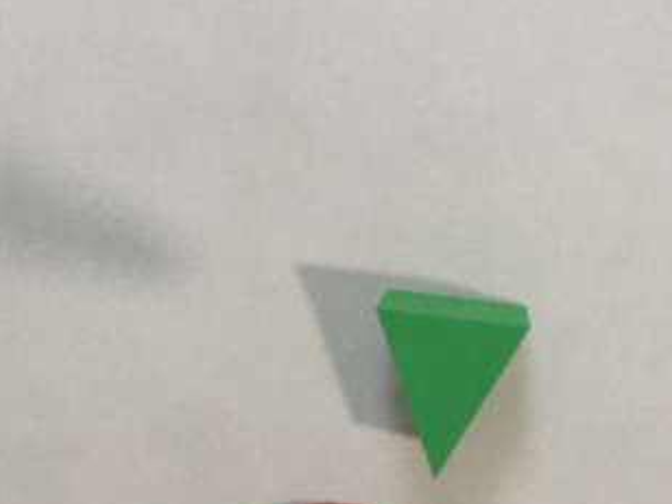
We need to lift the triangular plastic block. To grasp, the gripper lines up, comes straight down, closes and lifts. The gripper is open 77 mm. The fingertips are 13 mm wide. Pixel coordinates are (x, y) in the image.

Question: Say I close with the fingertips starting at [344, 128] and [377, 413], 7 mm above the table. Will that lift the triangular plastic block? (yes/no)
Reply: no
